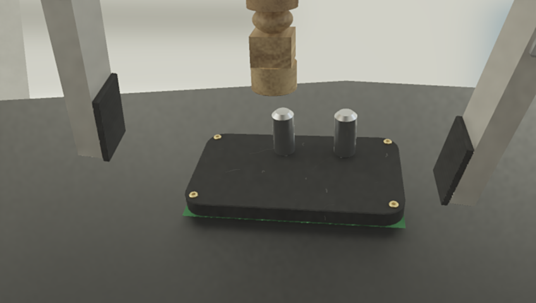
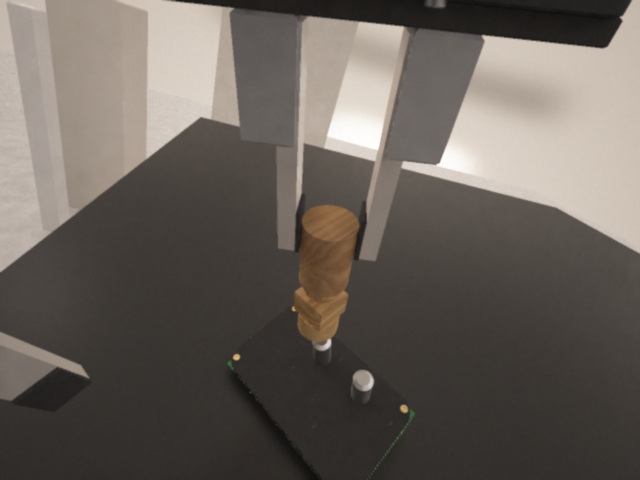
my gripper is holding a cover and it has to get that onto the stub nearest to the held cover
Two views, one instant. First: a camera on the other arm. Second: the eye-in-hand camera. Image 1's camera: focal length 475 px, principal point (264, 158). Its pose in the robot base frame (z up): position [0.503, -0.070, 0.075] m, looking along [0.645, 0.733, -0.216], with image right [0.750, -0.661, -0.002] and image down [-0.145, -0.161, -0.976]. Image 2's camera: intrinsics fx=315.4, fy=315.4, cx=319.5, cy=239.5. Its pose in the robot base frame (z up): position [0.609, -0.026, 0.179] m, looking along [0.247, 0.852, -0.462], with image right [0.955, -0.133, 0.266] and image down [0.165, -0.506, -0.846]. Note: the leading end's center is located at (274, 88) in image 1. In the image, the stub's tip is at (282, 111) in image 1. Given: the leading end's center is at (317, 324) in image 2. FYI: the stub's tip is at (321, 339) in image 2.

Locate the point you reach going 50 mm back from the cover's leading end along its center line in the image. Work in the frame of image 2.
(325, 260)

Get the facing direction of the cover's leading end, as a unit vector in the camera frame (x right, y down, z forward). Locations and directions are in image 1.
[0.03, 0.87, 0.49]

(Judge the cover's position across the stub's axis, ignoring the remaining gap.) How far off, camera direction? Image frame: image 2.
3.2 mm too far from the camera.

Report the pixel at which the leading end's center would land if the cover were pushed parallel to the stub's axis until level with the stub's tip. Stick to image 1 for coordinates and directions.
(275, 110)

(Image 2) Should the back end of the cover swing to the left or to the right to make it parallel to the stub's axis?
Left

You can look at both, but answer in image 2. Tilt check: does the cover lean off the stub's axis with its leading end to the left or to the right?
Left

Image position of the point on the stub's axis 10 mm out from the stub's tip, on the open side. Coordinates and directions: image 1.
(281, 93)

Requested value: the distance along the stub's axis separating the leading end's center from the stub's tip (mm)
12.4 mm

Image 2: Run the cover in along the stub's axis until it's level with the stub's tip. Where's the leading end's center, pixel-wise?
(318, 335)

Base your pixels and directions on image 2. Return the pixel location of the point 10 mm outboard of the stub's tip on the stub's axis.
(321, 331)

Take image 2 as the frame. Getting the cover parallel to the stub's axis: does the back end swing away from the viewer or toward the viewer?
Toward

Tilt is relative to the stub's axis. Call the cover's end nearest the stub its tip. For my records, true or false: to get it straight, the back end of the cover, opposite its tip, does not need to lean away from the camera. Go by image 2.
True

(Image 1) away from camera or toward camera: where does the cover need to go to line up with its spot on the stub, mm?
toward camera, 1.3 mm

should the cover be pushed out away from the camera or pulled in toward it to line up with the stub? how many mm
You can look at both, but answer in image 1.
pulled in toward the camera, 1.3 mm
